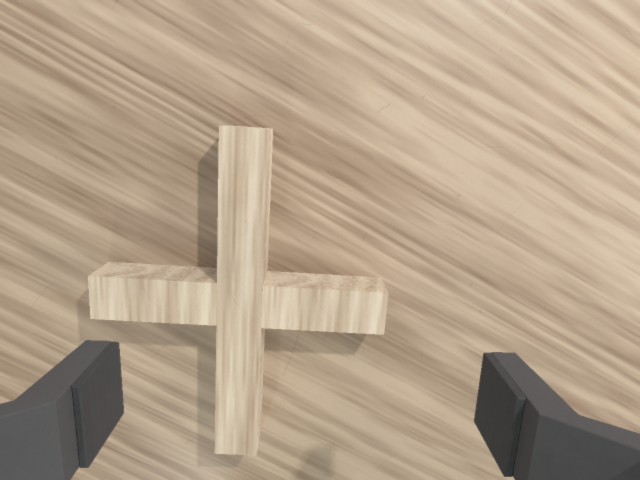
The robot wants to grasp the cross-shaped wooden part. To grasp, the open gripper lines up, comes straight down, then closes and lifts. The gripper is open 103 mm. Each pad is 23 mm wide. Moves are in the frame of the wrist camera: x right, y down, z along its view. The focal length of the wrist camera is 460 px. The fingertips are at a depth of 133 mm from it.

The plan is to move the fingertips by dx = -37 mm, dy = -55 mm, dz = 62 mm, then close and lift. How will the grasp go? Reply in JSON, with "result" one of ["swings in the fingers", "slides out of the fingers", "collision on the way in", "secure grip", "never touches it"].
{"result": "secure grip"}

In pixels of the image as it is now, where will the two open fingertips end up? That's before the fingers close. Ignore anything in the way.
(97, 203) and (341, 212)

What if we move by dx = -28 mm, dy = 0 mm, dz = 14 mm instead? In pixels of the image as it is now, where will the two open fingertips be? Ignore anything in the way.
(52, 364) and (375, 373)

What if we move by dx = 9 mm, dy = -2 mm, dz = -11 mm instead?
(138, 383) and (524, 394)

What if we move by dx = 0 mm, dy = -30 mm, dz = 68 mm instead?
(189, 260) and (424, 268)

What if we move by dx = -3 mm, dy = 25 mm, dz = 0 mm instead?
(112, 463) and (468, 471)

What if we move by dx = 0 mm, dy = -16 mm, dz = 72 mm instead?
(192, 293) and (422, 300)

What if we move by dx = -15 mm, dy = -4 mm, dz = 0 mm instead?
(68, 363) and (424, 373)

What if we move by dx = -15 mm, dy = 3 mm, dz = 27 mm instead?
(112, 362) and (409, 370)

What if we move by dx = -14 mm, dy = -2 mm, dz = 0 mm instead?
(74, 370) and (431, 380)
